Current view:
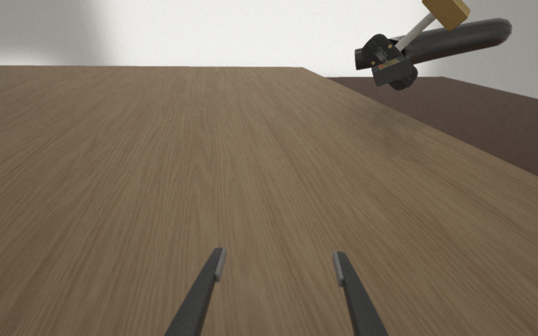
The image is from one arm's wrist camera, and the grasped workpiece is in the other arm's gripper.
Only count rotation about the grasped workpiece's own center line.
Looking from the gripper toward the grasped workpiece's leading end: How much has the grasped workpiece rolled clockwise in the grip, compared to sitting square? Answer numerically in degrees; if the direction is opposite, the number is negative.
-25
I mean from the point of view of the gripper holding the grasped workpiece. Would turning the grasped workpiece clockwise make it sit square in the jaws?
yes
